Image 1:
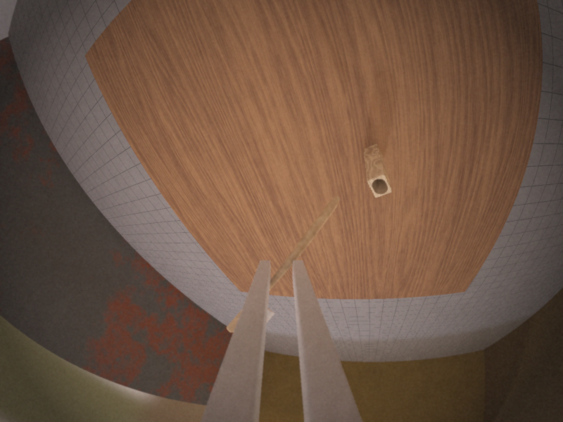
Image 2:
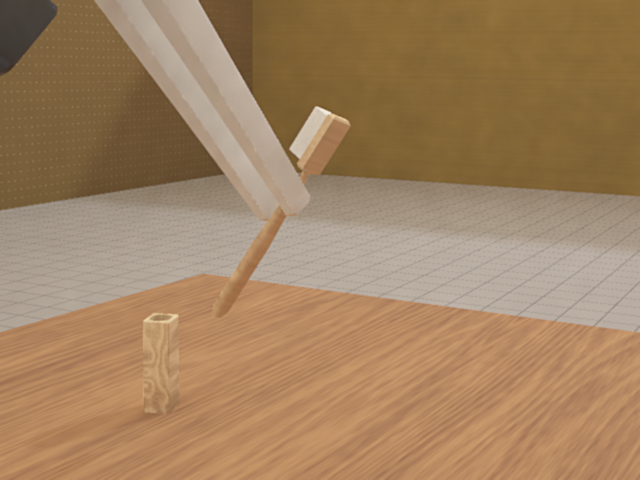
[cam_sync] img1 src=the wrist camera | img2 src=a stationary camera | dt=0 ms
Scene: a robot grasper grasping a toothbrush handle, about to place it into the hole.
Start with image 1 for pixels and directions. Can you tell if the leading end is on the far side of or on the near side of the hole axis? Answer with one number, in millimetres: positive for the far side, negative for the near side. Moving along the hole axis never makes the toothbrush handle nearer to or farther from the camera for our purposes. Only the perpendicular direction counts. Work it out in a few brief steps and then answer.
Image 1: leading end at [337, 198], hole at [379, 186]
Image 2: leading end at [216, 315], hole at [160, 317]
Let g be the gap along the axis, d the offset away from image 1's camera, and s the offset to the right in image 1
s ≈ -27.4 mm
In image 1 it looks 2.6 mm out along the axis: 0.61 g + 0.78 d + 0.13 s = 2.6
In image 2 it looks 0.4 mm out along the axis: 0.97 g + 0.18 d + 0.16 s = 0.4
Solving: g = 4.1 mm, d = 4.7 mm
=> 4.7
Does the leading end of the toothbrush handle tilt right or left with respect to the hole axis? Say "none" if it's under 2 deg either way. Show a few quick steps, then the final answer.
Leading end at [337, 198]
50 mm back along its center line: [289, 261]
If it were straight, that would be at [330, 265]
The difference has a component of 46.6 px left
At about 1.88 px/mm, that's 46.6 / 1.88 = 24.8 mm
Its tail end leans asin(24.8 / 50) = 30° that way, so its leading end points right
=> right
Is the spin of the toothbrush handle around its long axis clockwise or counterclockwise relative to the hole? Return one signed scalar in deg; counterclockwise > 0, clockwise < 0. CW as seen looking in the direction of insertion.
-37
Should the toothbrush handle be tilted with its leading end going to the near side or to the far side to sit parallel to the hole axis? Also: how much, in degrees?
12 deg to the far side
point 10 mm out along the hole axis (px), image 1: [381, 197]
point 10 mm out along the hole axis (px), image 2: [160, 295]
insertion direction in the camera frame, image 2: [-0.01, 0.99, 0.17]
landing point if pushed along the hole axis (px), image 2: [216, 324]
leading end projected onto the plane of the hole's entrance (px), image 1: [337, 194]
